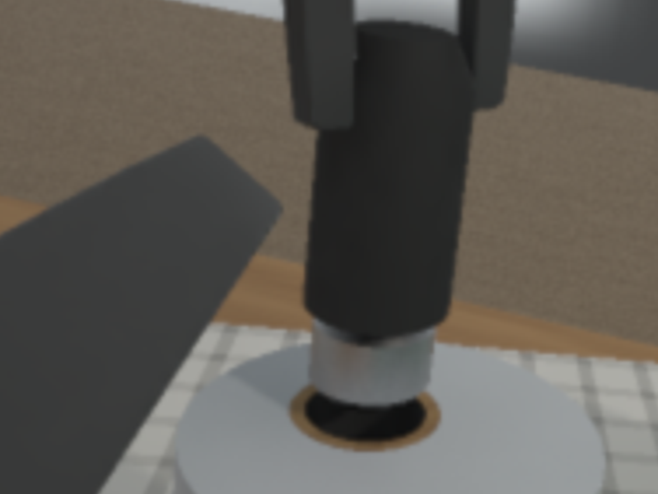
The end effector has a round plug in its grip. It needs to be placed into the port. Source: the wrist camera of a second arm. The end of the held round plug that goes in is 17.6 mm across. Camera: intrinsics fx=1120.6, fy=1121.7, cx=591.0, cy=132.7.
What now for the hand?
It's lined up and straight, so slide it straight in.
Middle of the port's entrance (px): (366, 410)
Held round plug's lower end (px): (368, 390)
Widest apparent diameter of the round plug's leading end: 84 px
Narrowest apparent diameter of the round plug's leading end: 41 px
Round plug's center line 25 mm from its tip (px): (384, 232)
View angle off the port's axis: 60°
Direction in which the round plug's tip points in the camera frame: [-0.14, 0.96, 0.25]
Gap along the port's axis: 3.3 mm
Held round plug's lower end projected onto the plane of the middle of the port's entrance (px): (365, 410)
